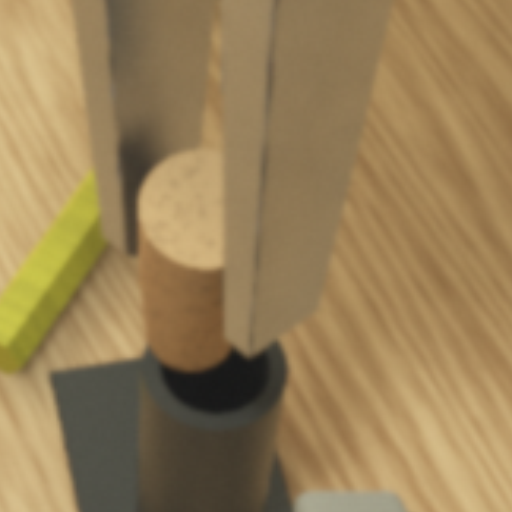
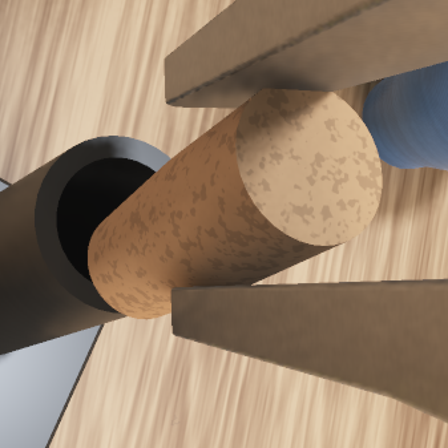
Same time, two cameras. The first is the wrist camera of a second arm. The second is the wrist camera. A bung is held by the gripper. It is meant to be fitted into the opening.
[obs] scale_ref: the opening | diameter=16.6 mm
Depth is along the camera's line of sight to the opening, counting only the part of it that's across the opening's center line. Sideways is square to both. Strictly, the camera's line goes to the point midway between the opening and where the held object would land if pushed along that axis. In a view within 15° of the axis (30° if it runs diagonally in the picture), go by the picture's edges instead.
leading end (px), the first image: [190, 329]
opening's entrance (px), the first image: [215, 366]
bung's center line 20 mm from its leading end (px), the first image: [198, 269]
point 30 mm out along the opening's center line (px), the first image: [227, 247]
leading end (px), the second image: [139, 264]
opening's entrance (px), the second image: [121, 224]
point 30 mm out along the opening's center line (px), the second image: [226, 176]
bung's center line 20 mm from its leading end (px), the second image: [222, 215]
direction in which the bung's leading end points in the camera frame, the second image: [-0.53, 0.25, 0.81]
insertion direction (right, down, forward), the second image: [-0.46, 0.12, 0.88]
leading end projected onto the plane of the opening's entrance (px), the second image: [126, 269]
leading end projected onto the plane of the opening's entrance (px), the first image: [188, 343]
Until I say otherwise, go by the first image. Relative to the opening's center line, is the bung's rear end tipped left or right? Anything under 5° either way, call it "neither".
neither
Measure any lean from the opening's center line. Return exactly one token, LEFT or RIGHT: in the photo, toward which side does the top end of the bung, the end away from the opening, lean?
RIGHT
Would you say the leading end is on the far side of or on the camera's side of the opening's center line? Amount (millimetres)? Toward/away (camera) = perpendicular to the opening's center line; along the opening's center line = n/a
4 mm to the far side
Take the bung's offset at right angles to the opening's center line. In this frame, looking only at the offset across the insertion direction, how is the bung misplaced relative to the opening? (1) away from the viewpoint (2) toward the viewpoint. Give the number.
1
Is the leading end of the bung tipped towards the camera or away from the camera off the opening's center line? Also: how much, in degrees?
9.1° away
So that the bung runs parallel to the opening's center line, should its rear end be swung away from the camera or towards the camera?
away
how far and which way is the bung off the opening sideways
4 mm left
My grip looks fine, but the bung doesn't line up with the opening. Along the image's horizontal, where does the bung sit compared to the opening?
To the left of it.
